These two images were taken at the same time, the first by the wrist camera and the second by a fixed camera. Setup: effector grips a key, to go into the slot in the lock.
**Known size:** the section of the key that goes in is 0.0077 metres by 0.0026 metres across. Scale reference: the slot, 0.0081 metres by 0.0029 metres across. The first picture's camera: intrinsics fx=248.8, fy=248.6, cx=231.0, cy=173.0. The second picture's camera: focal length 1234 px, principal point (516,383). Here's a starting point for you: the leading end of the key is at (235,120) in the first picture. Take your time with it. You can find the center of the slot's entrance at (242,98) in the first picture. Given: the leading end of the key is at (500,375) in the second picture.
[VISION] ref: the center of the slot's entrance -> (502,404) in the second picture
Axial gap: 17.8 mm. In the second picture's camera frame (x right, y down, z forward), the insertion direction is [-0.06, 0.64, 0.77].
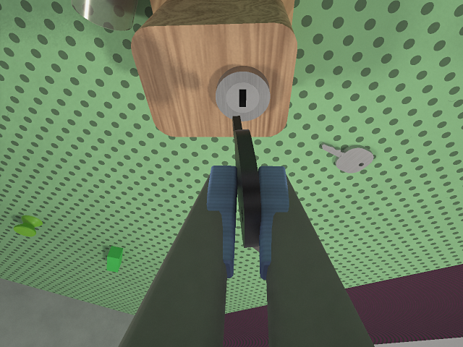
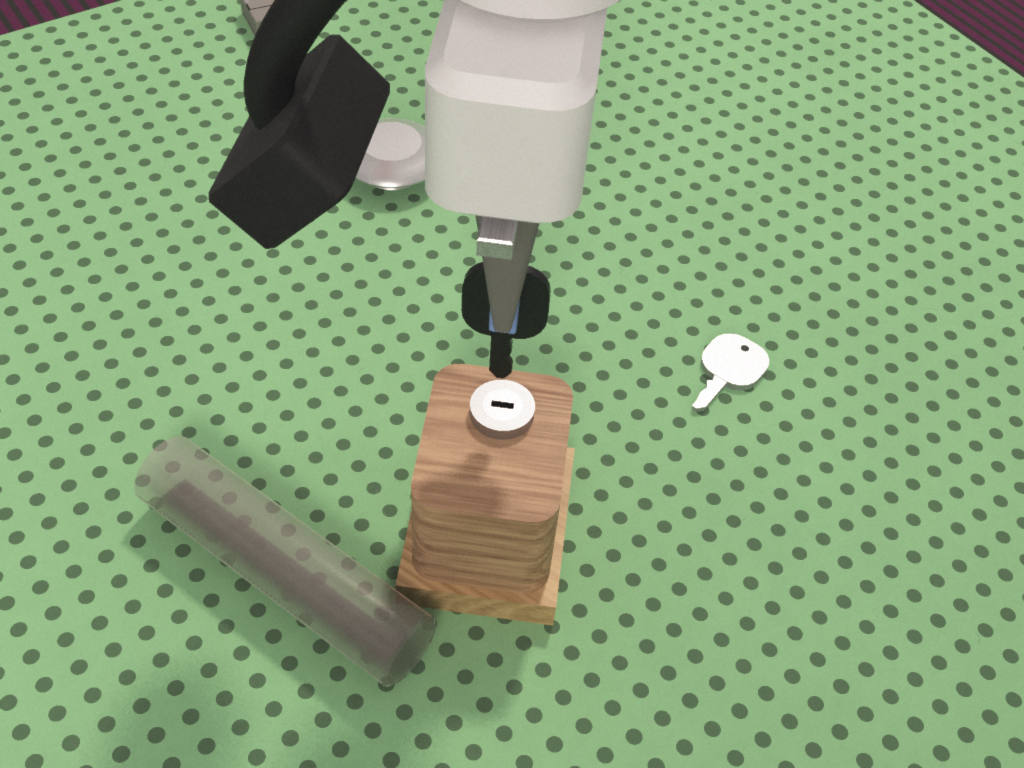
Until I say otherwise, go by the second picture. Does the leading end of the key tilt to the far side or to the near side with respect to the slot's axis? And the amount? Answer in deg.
7 degrees to the near side

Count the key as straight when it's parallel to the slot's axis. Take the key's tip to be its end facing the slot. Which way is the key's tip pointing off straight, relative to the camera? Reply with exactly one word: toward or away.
toward

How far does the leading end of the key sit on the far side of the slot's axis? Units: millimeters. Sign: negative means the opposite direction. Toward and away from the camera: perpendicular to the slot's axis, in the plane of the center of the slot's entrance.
-2

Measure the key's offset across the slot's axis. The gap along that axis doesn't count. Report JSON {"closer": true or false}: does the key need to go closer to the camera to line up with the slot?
{"closer": false}

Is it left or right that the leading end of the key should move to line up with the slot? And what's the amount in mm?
1 mm right

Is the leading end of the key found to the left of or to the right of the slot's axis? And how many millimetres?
1 mm left
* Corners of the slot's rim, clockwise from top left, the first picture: (238,89), (246,89), (246,107), (239,107)
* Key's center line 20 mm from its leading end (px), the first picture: (241,157)
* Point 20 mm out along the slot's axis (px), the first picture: (241,127)
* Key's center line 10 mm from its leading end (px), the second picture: (502,353)
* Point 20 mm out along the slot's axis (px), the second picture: (505,367)
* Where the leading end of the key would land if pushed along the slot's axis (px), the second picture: (498,408)
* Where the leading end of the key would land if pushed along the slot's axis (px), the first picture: (237,95)
